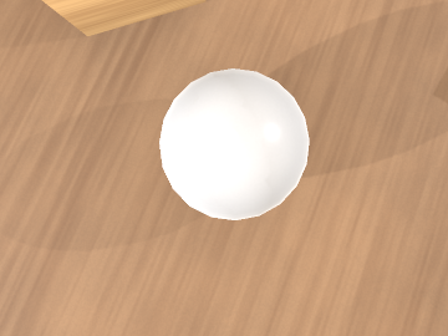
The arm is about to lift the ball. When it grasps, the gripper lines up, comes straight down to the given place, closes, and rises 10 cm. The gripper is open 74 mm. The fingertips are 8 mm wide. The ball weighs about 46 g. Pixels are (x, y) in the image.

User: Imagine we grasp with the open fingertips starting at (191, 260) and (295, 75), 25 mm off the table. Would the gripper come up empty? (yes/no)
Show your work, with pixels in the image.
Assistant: Way in: clear.
The fingers overlap it by 27 mm from their tips.
Width at the pads: 51 mm
Once gripped, the pads press on it about 10° from head-on.
Weight: about 46 g
Center of mass: (234, 142), 7 mm horizontally from the middle of where it's gripped
The pads can hold that.
Answer: no
